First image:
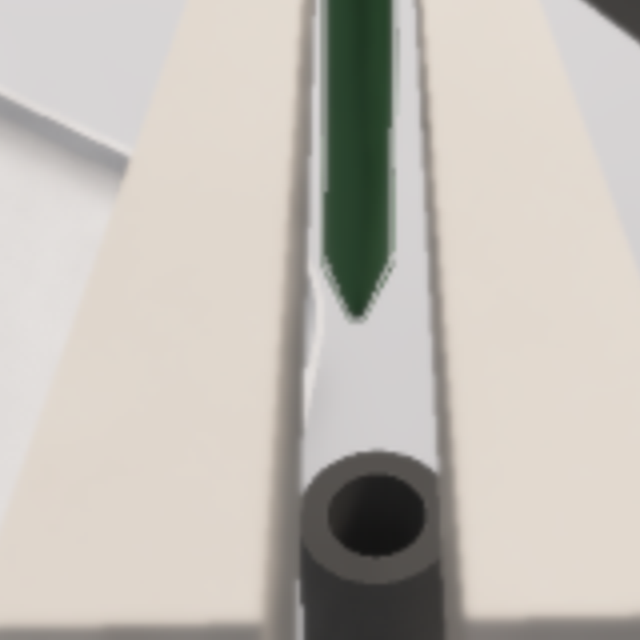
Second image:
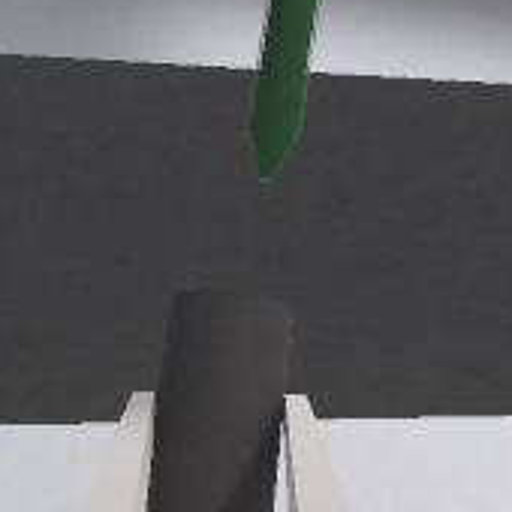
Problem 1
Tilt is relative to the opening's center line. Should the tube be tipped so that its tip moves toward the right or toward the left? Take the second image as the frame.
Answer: Its tip should move toward the right.
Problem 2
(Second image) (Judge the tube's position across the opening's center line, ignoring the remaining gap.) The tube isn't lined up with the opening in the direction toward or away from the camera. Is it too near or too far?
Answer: Too far
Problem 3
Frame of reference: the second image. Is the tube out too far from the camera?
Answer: Yes
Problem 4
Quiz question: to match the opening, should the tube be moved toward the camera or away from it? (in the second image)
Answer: Toward it
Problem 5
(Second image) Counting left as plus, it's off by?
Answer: -3 mm
